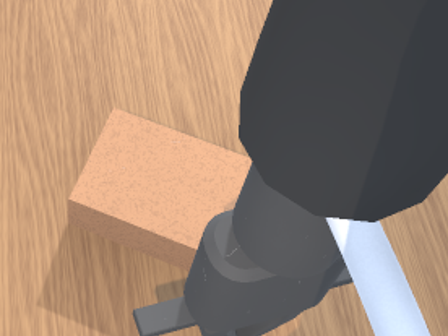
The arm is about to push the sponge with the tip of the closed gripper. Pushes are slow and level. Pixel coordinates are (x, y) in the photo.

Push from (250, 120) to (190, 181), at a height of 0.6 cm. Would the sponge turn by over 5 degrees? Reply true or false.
false
